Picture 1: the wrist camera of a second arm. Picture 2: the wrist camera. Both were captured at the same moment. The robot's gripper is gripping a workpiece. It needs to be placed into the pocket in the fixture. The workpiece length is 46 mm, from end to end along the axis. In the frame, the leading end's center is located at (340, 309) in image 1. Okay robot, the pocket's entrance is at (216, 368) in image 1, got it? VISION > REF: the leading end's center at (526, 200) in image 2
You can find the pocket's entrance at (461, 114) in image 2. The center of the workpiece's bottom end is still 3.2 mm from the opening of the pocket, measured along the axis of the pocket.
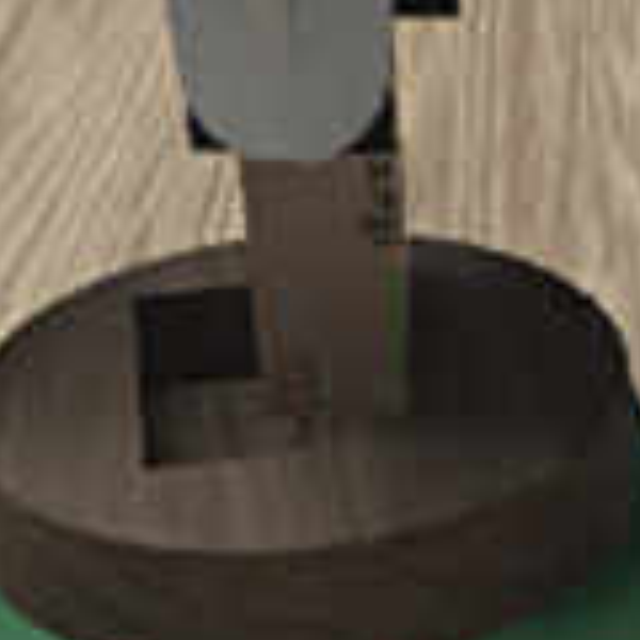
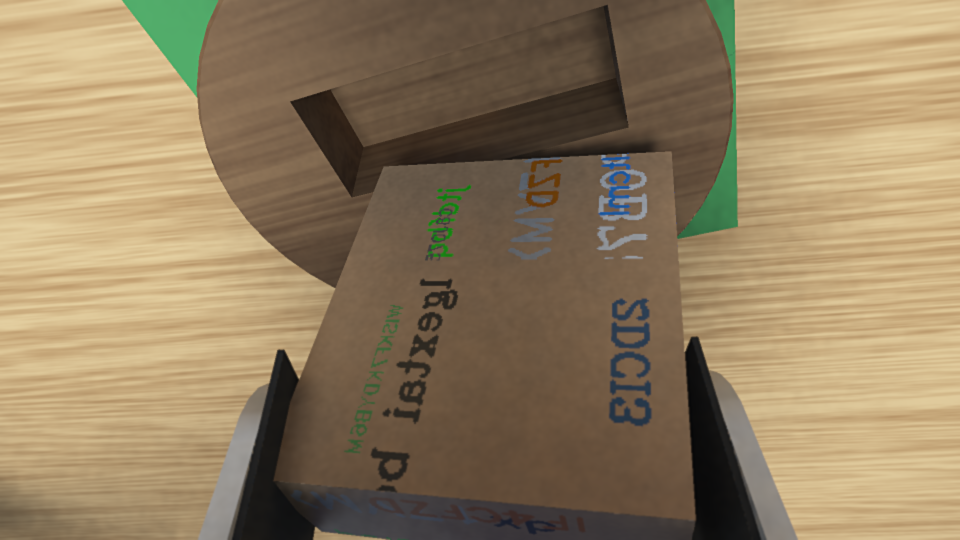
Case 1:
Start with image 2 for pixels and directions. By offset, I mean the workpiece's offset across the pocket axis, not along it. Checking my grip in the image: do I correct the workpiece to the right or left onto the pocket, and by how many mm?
Left, 9.1 mm
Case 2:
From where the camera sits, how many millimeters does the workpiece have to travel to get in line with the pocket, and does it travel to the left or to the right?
9.1 mm, to the left
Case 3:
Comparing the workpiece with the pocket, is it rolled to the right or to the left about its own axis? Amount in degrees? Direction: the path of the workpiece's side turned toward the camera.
Right, 7 degrees
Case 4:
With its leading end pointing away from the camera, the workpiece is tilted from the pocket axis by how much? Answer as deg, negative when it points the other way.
-2
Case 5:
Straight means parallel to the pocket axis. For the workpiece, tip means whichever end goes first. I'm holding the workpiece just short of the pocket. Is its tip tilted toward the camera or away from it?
Toward the camera.
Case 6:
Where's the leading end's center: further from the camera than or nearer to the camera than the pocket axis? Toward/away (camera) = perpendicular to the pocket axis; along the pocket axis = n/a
Further
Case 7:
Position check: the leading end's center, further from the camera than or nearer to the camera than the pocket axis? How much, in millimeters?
Further, 12.7 mm
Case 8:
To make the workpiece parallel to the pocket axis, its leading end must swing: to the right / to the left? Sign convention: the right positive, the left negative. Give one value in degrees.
-8
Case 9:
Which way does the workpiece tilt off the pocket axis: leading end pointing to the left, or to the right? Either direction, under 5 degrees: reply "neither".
Right
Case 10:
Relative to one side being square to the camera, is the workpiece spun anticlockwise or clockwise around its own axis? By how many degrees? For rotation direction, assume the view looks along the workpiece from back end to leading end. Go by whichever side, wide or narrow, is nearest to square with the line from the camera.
Anticlockwise, 15 degrees
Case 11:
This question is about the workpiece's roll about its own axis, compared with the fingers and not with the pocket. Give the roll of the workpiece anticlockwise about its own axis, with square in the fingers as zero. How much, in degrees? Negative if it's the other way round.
10
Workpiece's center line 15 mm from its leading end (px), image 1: (330, 198)
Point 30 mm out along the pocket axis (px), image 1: (190, 121)
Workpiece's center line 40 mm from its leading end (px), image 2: (484, 464)
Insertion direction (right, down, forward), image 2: [0.01, -0.75, 0.66]
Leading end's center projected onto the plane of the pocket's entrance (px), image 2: (525, 186)
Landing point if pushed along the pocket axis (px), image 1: (342, 333)
